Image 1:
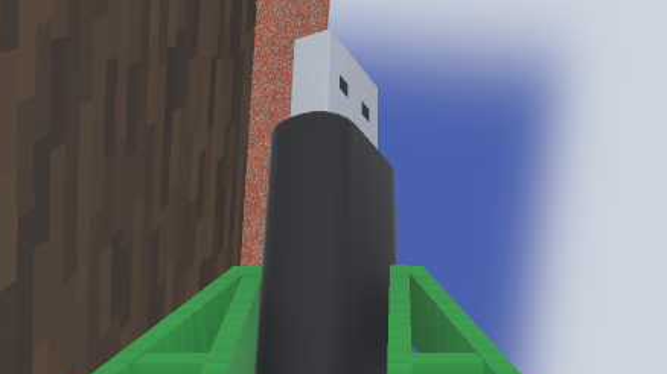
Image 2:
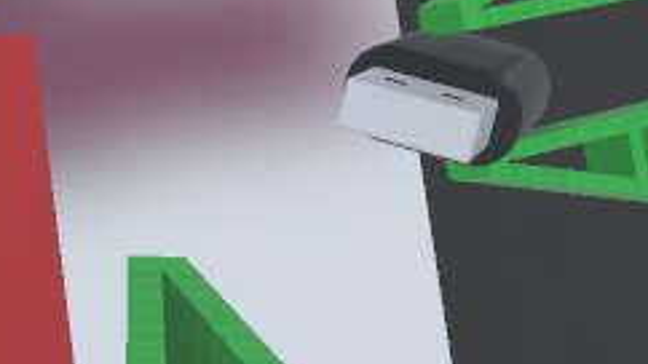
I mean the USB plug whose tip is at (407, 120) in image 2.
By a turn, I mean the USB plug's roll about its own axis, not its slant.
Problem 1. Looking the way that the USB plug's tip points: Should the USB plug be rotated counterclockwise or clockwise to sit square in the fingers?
clockwise

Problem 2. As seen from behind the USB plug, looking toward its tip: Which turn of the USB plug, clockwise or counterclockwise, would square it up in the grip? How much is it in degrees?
clockwise, 25°

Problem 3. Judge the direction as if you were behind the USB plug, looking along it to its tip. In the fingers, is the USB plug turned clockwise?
no

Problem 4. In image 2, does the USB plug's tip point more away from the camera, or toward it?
toward
